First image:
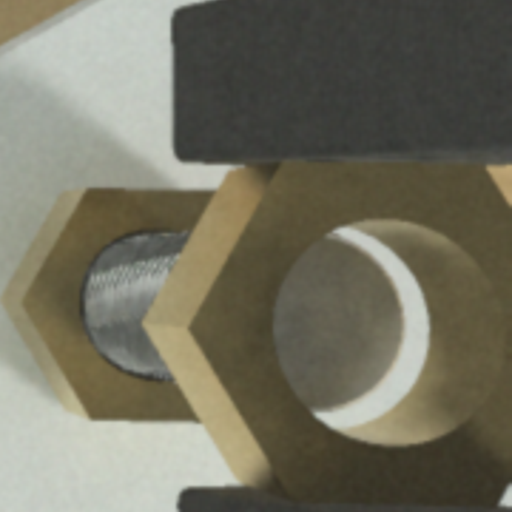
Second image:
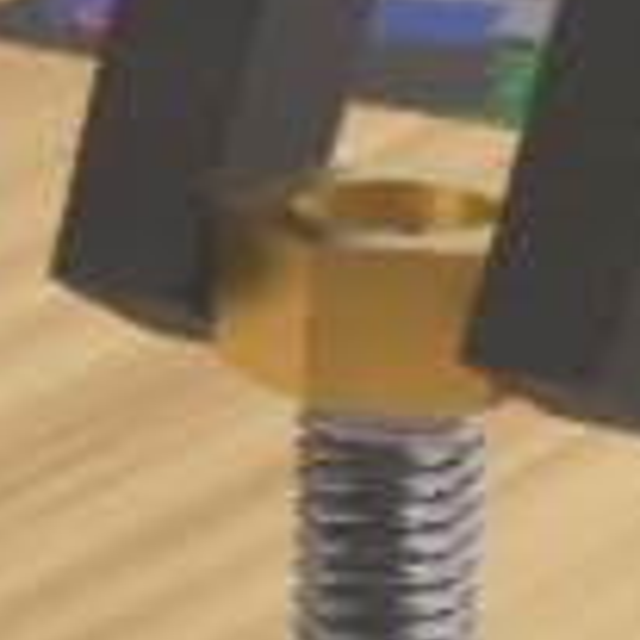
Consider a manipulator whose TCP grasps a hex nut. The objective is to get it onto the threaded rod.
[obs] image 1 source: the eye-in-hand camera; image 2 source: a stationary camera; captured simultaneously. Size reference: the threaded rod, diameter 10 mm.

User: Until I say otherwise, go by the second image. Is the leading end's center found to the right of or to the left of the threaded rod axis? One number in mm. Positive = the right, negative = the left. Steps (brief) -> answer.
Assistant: Leading end at (394, 368), threaded rod at (391, 402)
Gap along the axis ≈ 1.9 mm
Pushed straight on, it lands at (392, 403)
Its miss has a component of 1.2 px to the right
Scale that way ≈ 19.5 px/mm
Offset = 1.2 / 19.5 = 0.1 mm
=> 0.1
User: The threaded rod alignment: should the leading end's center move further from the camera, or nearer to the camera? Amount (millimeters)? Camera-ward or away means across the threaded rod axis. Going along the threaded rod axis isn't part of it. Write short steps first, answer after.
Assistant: The second image: leading end at (394, 368), threaded rod at (391, 402)
The first image: leading end at (323, 325), threaded rod at (312, 321)
Let g be the gap along the axis, d the offset away from the second image's camera, and s the offset to the right in the second image
s ≈ 0.1 mm
In the second image it looks 1.8 mm out along the axis: 0.95 g + 0.3 d = 1.8
In the first image it looks 0.5 mm out along the axis: 0.32 g + 0.78 d + 0.53 s = 0.5
Solving: g = 2.0 mm, d = -0.2 mm
=> further, 0.2 mm
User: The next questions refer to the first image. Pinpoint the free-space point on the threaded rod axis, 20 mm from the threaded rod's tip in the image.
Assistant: (479, 339)
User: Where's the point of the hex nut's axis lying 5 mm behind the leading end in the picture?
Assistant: (360, 329)
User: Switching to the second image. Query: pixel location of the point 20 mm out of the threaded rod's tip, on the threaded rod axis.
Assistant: (406, 23)
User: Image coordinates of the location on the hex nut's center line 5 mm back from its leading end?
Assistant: (397, 273)
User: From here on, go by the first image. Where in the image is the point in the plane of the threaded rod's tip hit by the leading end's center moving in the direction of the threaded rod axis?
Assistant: (310, 324)
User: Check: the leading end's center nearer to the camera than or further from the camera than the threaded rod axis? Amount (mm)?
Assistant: nearer, 0.1 mm
